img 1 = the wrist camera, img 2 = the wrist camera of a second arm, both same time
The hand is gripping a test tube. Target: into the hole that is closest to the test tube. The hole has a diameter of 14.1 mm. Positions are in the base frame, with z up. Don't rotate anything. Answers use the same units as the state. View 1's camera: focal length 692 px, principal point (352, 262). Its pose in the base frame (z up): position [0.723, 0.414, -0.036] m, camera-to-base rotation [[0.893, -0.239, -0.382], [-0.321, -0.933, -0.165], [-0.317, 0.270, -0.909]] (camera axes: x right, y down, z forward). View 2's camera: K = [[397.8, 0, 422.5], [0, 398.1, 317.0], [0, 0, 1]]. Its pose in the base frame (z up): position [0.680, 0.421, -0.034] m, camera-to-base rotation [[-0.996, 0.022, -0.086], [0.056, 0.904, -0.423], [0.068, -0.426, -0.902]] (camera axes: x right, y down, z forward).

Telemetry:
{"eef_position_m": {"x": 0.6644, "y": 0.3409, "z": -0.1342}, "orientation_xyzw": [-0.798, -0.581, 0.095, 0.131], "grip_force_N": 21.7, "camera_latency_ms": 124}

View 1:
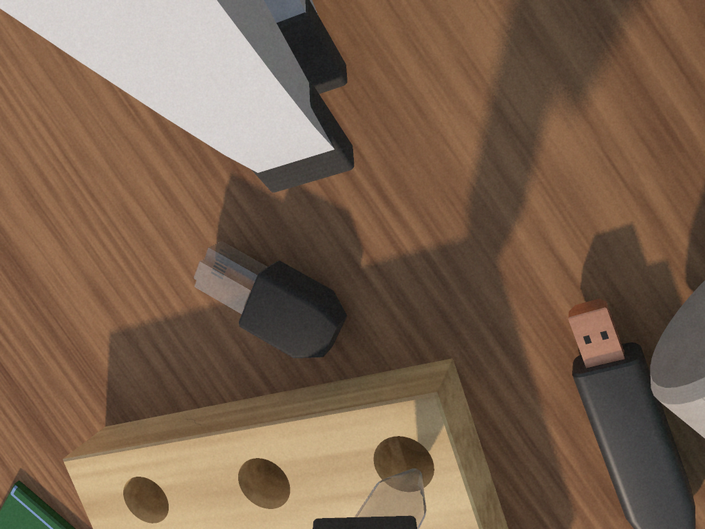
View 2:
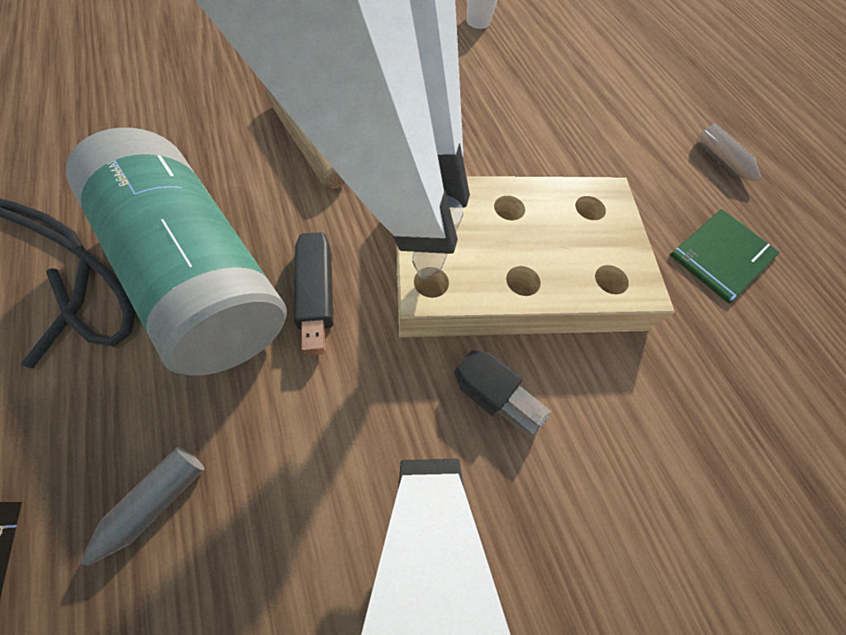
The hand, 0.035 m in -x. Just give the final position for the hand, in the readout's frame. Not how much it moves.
{"x": 0.6294, "y": 0.3409, "z": -0.1342}
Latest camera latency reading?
124 ms
